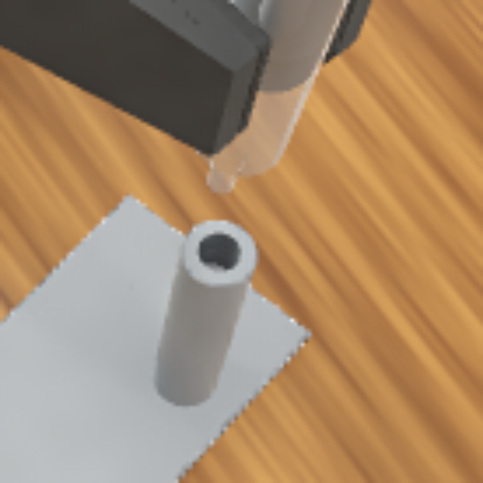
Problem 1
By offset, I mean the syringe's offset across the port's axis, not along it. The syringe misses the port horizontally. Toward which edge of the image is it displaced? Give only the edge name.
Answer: left
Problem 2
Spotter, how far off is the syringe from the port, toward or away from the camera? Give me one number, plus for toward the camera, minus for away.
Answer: -2 mm
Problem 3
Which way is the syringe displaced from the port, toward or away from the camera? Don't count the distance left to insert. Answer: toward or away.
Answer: away
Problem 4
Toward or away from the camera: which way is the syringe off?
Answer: Away from the camera
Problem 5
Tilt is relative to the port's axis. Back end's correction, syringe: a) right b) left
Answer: b
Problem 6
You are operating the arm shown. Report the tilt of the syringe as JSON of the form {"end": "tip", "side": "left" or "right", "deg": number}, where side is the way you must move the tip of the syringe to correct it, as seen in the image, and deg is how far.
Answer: {"end": "tip", "side": "right", "deg": 3}
